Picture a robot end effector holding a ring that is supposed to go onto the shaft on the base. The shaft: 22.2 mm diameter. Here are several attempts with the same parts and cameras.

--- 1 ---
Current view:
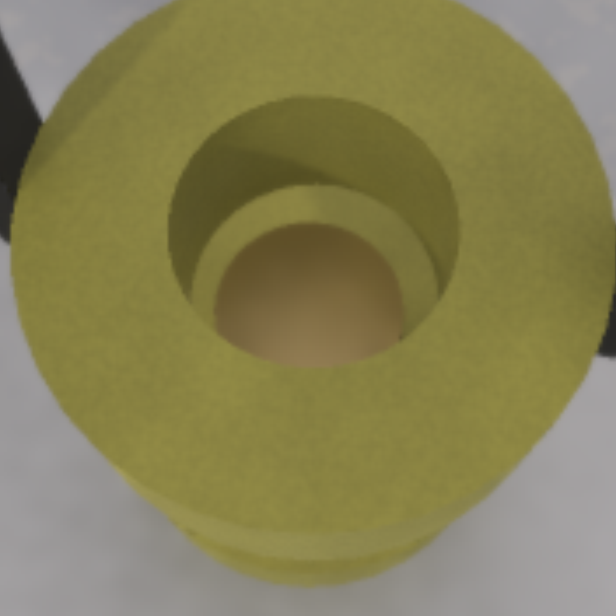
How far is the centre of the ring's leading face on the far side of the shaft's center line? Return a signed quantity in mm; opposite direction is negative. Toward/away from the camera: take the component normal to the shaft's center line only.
-2.0

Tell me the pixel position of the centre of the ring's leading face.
(314, 298)

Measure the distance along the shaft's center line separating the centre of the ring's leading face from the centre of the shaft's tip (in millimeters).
10.7 mm

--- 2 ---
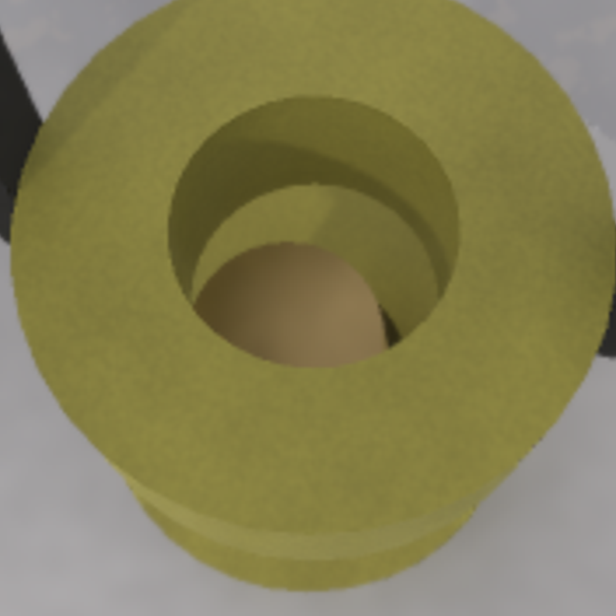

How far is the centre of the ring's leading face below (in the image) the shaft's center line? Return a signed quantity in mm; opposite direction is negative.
-3.4

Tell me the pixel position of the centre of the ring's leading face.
(314, 298)

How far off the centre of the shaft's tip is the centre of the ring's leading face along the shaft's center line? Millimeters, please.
Unclear from nearly end-on: roughly 0 to 12 mm. A look from the side would help.

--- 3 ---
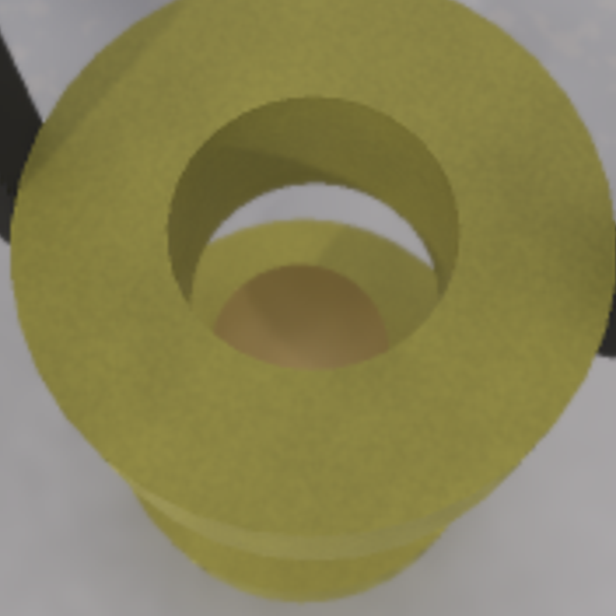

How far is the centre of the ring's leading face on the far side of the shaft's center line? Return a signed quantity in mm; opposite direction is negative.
-0.4

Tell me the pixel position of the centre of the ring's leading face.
(314, 297)

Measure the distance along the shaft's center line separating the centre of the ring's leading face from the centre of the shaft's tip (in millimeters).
21.1 mm

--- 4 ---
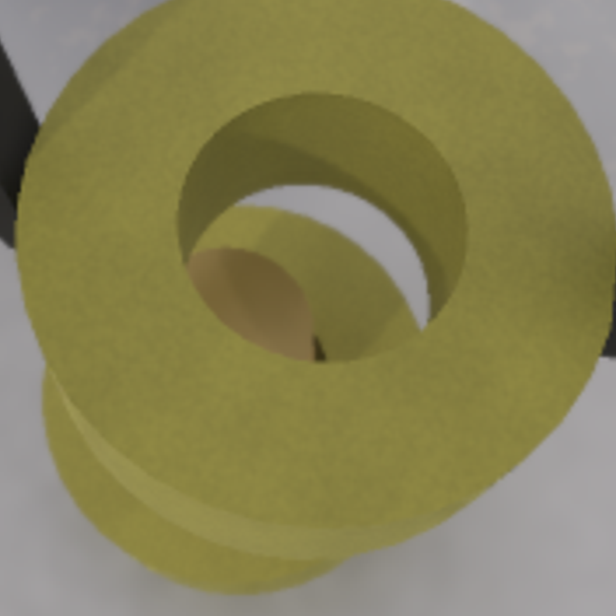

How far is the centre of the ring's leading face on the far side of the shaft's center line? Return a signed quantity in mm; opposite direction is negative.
-3.0

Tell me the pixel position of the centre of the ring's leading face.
(306, 297)

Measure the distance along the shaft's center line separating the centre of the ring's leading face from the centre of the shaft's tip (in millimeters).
17.7 mm

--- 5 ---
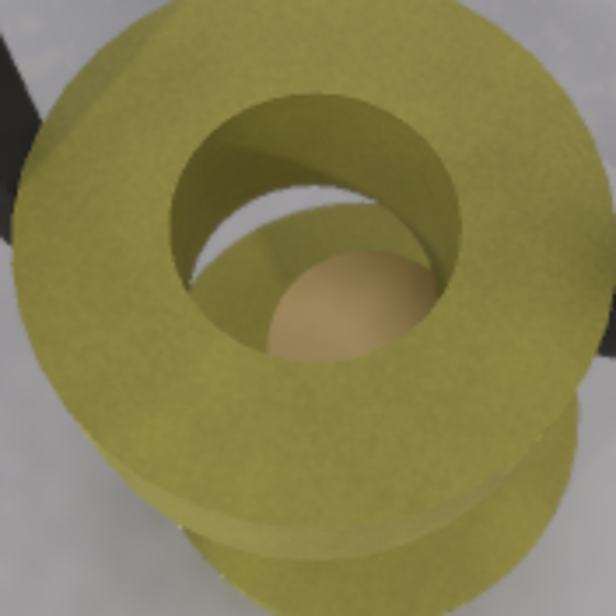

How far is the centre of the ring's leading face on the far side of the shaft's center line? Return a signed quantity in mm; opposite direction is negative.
4.6

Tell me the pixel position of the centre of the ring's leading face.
(313, 298)

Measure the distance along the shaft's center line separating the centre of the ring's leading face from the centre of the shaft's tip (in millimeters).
1.5 mm
